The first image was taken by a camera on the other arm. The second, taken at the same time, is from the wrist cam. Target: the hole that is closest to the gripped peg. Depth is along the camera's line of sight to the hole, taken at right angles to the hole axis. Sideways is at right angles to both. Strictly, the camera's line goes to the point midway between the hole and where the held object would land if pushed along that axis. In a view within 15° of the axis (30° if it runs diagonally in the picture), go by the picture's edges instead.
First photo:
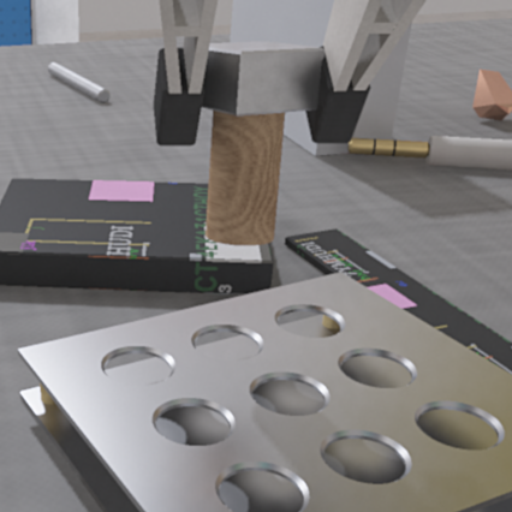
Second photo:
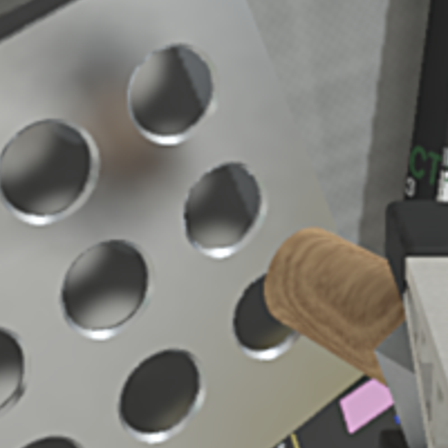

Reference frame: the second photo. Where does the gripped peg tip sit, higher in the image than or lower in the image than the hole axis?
lower
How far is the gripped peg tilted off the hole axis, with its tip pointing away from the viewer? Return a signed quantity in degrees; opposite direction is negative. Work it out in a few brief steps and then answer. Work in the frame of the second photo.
Tip at (303, 275)
20 mm back along its center line: (403, 331)
If it were straight, that would be at (388, 334)
The difference has a component of 12.0 px away from the viewer
At about 5.6 px/mm, that's 12.0 / 5.6 = 2.1 mm
Its back end leans asin(2.1 / 20) = 6° that way, so its tip points toward the viewer
Answer: -6
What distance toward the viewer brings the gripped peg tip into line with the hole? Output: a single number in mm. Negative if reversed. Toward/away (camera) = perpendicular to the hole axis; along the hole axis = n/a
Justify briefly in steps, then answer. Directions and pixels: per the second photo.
The second photo: tip at (303, 275), hole at (225, 209)
The first photo: tip at (239, 236), hole at (227, 341)
Let g be the gap along the axis, d the offset away from the second photo's camera, and s the offset downward in the second photo
s ≈ 1.5 mm
In the second photo it looks 14.5 mm out along the axis: 0.58 g + 0.82 d - 0.01 s = 14.5
In the first photo it looks 22.6 mm out along the axis: 0.86 g + 0.45 d - 0.23 s = 22.6
Solving: g = 27.7 mm, d = -1.9 mm
Answer: -1.9
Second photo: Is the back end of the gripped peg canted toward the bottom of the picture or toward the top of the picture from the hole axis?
up
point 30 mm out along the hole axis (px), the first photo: (238, 220)
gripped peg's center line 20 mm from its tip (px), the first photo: (246, 141)
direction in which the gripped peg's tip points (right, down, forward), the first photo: [0.00, 0.93, 0.37]
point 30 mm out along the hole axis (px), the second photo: (326, 277)
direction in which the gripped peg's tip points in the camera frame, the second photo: [-0.60, -0.16, 0.78]
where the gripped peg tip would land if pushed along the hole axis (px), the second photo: (214, 212)
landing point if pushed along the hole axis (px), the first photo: (229, 346)
